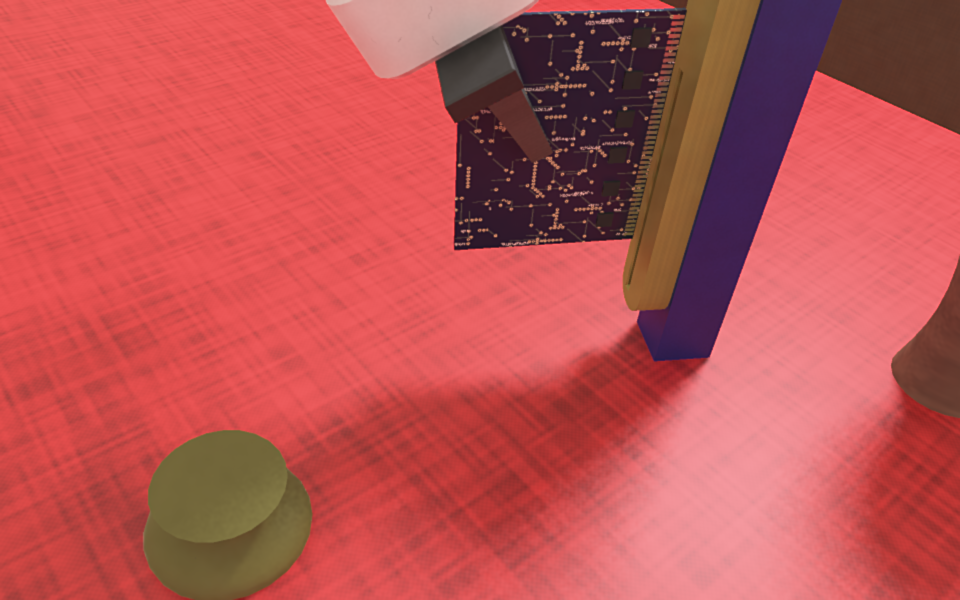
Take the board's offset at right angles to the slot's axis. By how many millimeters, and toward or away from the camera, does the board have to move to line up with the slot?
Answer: 10.8 mm away from the camera.

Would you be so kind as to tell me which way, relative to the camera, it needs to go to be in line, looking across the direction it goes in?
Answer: Away from the camera

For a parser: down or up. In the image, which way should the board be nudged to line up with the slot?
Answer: down

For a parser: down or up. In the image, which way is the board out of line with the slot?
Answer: up

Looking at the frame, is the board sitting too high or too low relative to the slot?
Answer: Too high

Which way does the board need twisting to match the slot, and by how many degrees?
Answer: Counterclockwise, 3°
